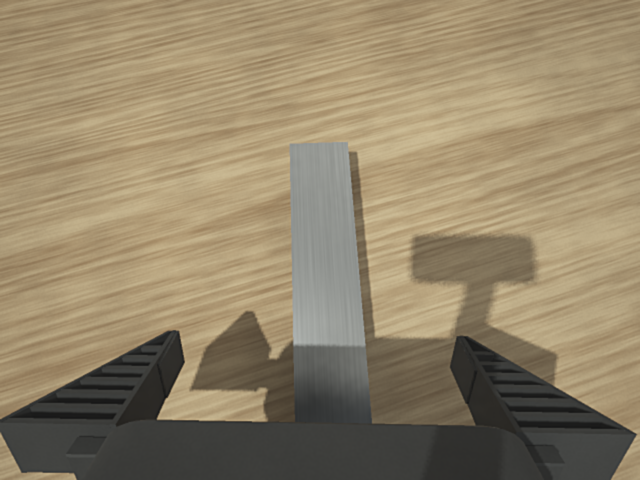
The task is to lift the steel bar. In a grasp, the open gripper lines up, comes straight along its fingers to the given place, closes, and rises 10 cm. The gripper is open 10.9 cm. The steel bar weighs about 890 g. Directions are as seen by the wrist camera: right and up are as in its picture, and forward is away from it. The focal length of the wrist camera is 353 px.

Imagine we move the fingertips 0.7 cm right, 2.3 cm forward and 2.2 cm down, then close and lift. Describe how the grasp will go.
It swings in the fingers, since they grip too far from its center of mass.

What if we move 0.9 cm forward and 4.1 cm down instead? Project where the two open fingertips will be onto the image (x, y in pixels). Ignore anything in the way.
[190, 436] and [445, 441]

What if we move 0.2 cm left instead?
[178, 346] and [448, 351]
